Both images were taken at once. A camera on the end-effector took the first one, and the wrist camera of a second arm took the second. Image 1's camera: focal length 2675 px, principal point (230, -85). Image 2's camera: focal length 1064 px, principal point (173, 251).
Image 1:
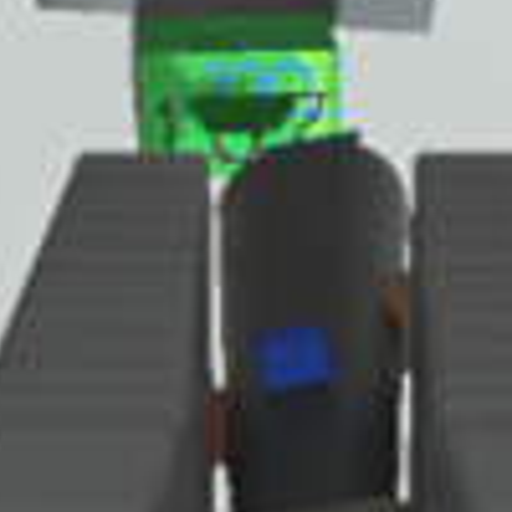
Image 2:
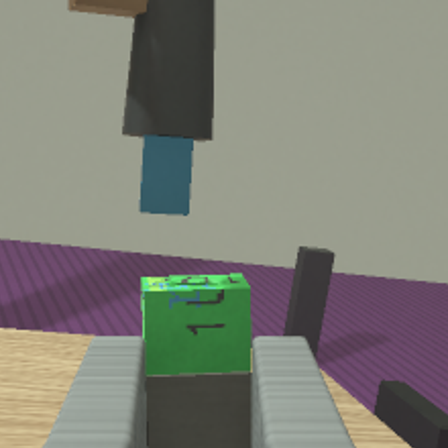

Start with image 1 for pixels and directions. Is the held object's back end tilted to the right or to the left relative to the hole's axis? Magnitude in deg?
7° left
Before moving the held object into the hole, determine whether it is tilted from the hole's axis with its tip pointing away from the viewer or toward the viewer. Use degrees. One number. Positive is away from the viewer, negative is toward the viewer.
-6
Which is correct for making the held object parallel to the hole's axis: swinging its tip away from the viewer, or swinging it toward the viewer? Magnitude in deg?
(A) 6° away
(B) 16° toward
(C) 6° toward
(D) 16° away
A
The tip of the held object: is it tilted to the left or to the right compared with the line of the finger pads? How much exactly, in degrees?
0°
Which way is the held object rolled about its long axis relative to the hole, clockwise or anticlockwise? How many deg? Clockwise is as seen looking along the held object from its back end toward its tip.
12° anticlockwise
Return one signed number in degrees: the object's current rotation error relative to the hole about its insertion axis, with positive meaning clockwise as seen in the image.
-12
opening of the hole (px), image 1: (241, 115)
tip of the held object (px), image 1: (312, 148)
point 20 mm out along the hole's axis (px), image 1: (266, 216)
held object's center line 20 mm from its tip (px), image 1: (312, 313)
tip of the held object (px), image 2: (162, 214)
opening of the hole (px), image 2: (194, 282)
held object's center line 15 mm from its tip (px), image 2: (170, 78)
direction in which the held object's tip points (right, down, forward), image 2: [-0.06, 1.00, 0.04]
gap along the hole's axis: 0.8 cm
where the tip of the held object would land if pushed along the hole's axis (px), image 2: (164, 283)
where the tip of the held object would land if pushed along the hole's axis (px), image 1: (299, 112)
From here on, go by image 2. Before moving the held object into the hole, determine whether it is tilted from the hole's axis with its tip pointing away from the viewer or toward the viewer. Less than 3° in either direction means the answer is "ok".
toward
